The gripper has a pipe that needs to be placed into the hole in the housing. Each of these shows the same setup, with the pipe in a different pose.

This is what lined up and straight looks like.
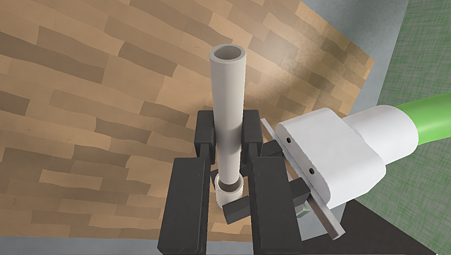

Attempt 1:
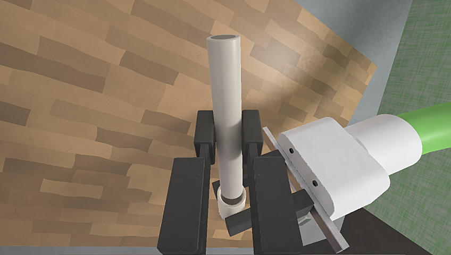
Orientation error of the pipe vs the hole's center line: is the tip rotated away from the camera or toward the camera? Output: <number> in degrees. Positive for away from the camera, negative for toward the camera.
-16
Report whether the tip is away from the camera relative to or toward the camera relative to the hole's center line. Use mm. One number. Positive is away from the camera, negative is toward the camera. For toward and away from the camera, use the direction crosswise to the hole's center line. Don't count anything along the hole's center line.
-5.9
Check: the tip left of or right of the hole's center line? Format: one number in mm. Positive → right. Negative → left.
0.1
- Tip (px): (231,189)
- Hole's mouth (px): (231,193)
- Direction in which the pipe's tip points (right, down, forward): [0.06, 0.85, 0.53]

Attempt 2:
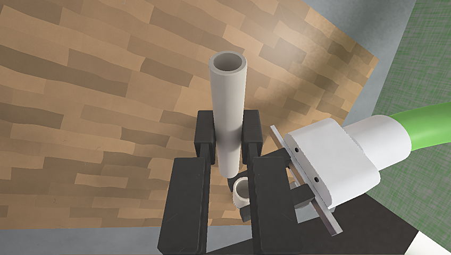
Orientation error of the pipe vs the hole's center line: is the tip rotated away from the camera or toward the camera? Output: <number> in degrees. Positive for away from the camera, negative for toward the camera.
0
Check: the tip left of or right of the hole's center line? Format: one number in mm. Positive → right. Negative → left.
-15.4
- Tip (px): (228,168)
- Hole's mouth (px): (245,188)
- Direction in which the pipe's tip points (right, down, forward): [0.02, 0.59, 0.81]

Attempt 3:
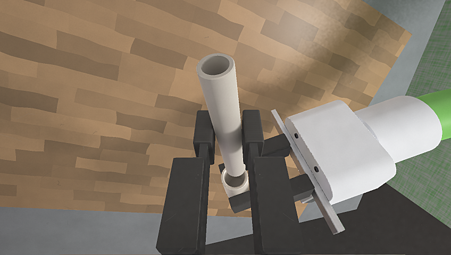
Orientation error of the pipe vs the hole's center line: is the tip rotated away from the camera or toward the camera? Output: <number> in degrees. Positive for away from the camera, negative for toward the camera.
0
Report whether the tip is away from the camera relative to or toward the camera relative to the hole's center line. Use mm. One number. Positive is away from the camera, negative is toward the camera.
0.9
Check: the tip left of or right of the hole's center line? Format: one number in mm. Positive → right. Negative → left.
2.5
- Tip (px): (235,167)
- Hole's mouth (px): (234,176)
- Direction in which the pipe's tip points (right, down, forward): [0.12, 0.56, 0.82]

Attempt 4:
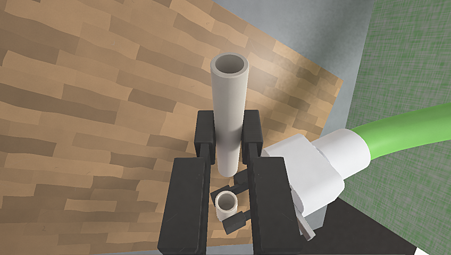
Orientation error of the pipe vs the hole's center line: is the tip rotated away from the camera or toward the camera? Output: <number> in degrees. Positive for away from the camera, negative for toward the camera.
7
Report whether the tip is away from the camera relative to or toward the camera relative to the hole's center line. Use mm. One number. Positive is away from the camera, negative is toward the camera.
-0.5
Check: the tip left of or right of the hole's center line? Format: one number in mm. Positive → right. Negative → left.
2.1
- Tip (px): (227,167)
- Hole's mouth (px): (226,201)
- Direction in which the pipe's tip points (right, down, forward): [0.01, 0.57, 0.82]

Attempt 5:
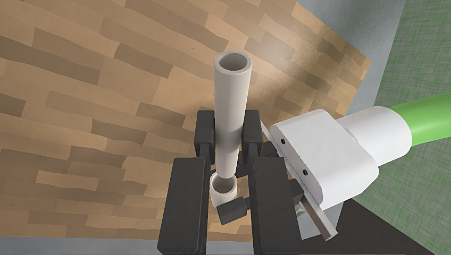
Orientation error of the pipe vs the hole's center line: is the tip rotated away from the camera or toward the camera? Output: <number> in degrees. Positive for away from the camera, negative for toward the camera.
6
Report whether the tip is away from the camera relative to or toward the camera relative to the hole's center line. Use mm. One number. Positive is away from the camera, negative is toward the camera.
5.4
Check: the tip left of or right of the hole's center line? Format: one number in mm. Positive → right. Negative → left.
2.7
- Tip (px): (225,169)
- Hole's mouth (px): (223,182)
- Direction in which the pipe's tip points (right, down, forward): [-0.02, 0.59, 0.81]
